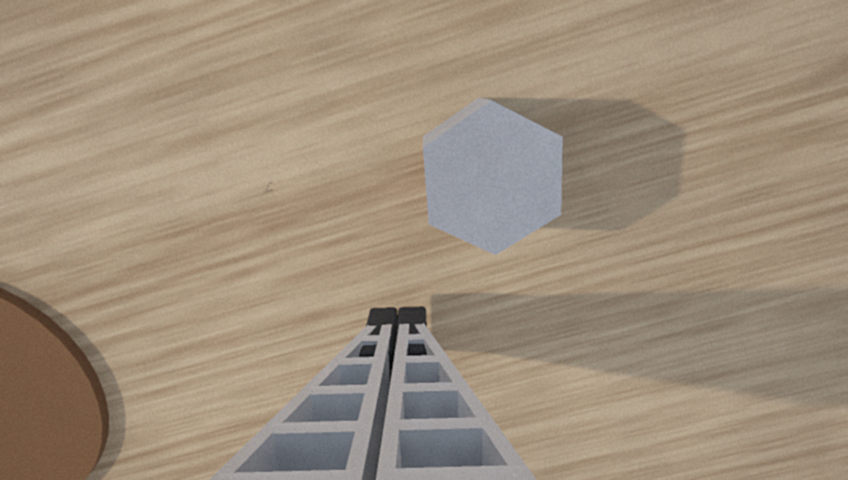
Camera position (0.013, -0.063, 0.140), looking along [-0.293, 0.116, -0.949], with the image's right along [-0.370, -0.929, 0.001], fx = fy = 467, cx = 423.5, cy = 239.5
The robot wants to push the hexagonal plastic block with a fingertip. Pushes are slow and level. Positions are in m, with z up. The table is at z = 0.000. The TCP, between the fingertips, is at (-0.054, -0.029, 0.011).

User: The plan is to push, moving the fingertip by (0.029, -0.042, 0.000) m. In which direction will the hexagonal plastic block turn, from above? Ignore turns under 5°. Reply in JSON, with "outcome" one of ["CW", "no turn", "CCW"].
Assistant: {"outcome": "CCW"}
